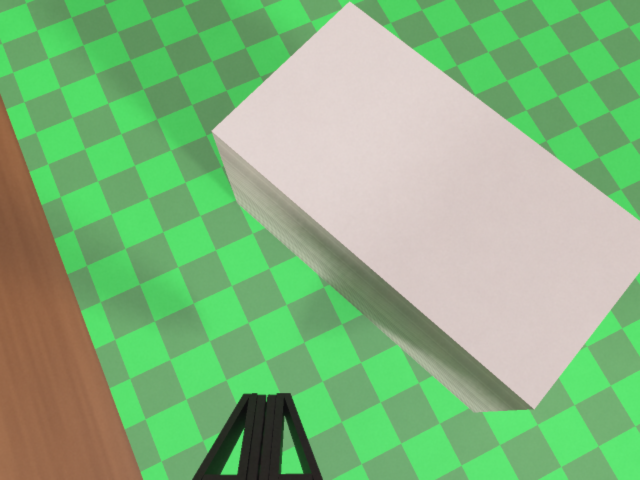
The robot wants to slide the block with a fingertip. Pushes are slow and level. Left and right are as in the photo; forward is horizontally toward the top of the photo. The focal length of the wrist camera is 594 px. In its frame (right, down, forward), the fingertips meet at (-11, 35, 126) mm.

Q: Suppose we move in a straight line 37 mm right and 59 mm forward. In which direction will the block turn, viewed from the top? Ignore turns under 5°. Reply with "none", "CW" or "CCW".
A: CW

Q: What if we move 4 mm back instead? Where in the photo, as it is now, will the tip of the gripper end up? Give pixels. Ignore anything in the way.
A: (266, 423)

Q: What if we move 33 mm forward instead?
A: (271, 252)
